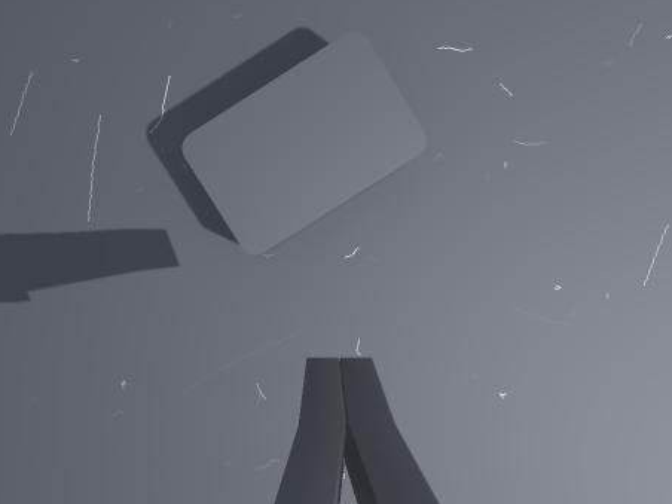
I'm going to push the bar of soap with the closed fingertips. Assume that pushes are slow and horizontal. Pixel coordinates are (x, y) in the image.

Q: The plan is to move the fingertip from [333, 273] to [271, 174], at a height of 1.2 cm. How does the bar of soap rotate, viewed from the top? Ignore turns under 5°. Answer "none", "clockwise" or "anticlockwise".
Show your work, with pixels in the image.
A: In the image, it goes mostly up.
The center of mass is at [304, 151].
The push's line passes left of the center of mass.
Pushing up, left of the center of mass, turns it clockwise.
Answer: clockwise
